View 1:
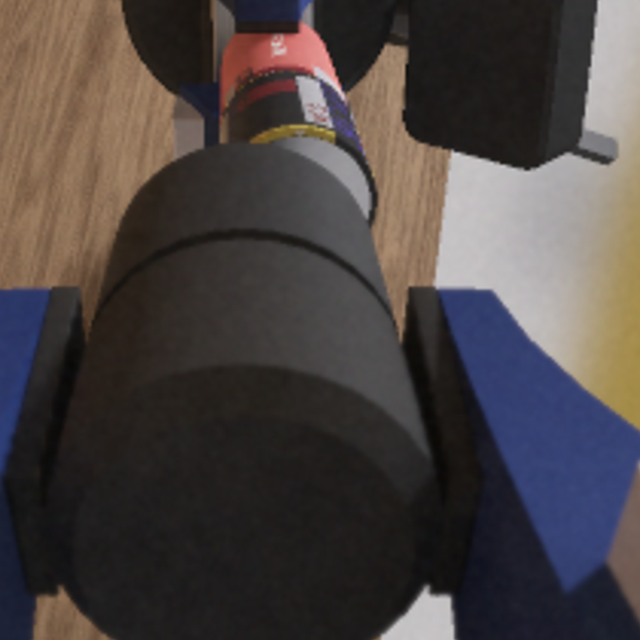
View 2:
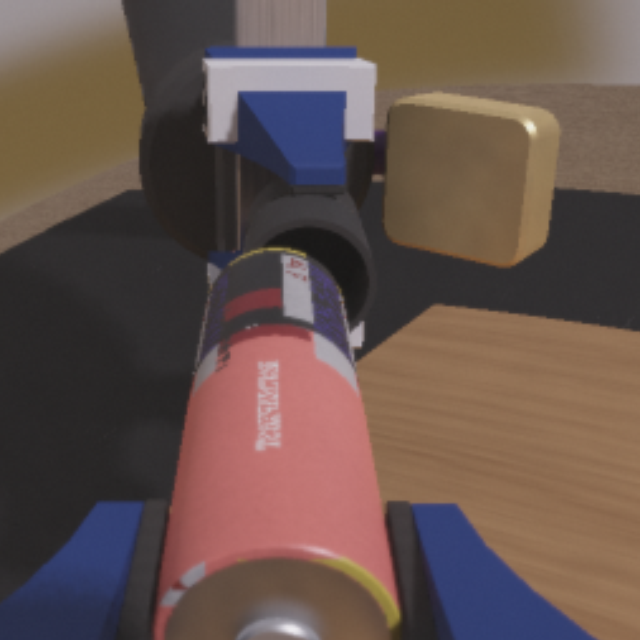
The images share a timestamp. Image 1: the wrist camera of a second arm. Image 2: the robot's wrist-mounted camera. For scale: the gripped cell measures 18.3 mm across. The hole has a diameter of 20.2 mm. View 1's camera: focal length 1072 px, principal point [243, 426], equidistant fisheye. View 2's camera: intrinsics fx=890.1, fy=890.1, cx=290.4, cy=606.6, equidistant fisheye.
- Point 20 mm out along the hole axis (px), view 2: [312, 328]
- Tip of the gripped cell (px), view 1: [298, 204]
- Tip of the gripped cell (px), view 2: [275, 311]
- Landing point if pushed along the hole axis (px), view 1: [313, 322]
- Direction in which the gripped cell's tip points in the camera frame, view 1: [0.01, 0.55, -0.84]
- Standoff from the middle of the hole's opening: 29.7 mm
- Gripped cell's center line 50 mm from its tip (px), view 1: [279, 90]
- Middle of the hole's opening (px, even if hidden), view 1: [243, 267]

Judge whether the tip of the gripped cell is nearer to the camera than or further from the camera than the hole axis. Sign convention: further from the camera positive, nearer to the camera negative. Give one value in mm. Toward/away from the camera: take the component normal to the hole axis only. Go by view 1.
5.8

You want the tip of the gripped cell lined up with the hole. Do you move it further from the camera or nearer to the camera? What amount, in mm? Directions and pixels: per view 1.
Nearer, 5.8 mm
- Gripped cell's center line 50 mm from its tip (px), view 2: [276, 527]
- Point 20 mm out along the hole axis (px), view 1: [243, 189]
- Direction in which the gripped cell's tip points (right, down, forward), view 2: [-0.02, -0.65, 0.76]

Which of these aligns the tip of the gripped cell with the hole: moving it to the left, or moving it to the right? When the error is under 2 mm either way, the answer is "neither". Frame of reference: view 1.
Left

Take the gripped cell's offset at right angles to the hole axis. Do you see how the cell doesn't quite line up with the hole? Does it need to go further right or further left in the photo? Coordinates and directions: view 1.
It needs to go further left.
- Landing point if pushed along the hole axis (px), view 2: [276, 248]
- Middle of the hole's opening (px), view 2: [308, 284]

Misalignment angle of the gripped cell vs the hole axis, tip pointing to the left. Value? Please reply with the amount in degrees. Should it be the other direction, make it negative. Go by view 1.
-0.7
